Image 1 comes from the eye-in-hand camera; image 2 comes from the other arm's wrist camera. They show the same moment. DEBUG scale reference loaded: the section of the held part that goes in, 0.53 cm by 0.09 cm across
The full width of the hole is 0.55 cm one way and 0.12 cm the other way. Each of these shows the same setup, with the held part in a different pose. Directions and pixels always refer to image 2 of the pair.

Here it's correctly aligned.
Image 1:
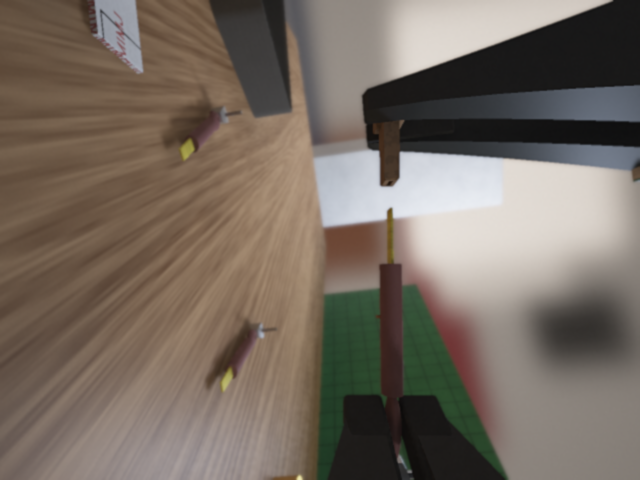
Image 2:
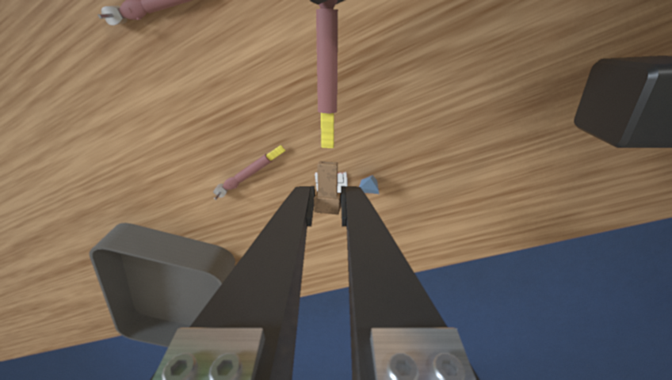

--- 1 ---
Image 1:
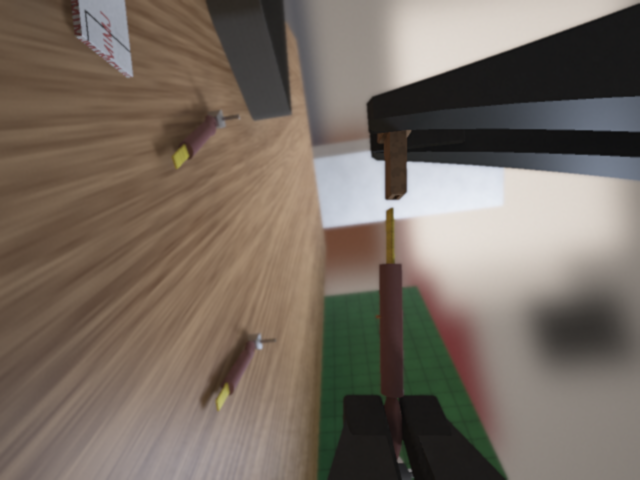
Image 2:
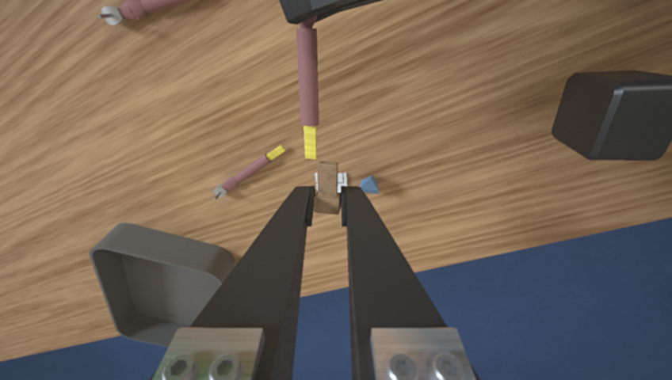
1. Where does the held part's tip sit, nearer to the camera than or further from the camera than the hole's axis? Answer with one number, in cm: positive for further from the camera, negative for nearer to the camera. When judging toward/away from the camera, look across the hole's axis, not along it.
0.2

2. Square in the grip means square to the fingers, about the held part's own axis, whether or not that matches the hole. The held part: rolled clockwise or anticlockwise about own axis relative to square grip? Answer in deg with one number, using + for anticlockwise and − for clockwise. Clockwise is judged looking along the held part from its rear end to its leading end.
-7

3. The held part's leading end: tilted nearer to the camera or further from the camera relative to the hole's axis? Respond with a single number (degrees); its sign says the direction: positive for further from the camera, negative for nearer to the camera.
0
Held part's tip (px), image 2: (311, 158)

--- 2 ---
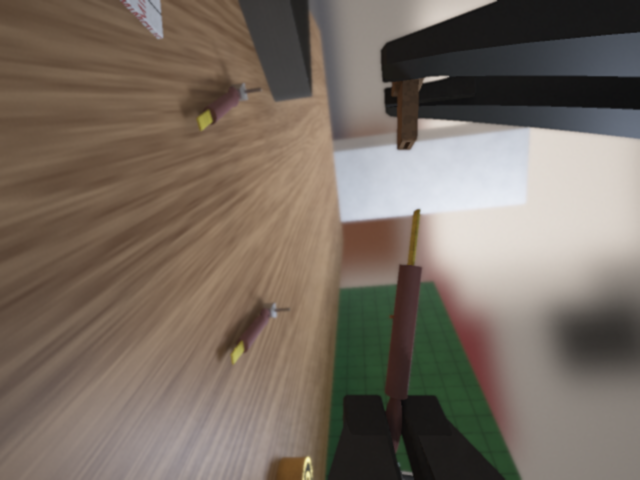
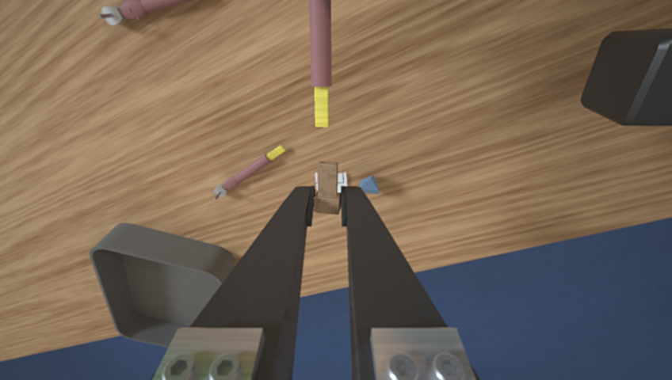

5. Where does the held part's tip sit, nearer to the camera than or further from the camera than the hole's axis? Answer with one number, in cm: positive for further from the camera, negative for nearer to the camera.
-0.3

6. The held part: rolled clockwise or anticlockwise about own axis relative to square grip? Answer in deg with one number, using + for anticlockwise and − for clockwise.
0

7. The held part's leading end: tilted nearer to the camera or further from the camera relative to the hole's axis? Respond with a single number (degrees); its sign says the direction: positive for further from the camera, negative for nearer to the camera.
-5
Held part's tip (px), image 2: (322, 126)

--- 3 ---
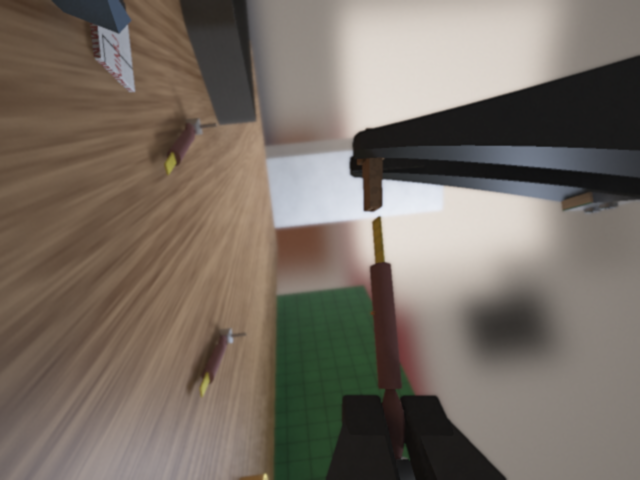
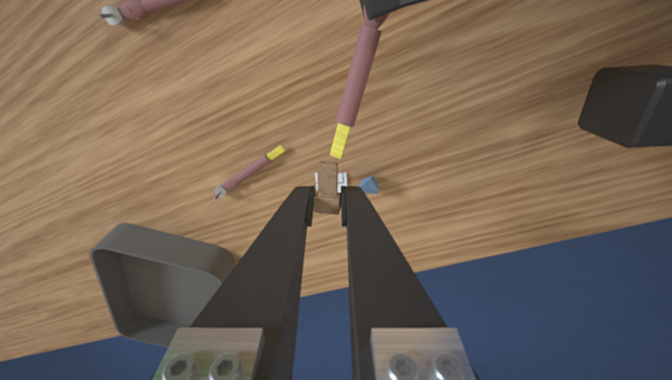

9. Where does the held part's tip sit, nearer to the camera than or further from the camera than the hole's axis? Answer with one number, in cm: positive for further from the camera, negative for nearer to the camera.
-0.1

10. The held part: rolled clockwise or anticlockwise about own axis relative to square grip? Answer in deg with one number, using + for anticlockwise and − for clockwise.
-19

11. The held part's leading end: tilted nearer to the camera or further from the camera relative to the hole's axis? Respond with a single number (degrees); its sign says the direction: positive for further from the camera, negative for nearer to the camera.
2
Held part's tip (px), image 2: (335, 156)
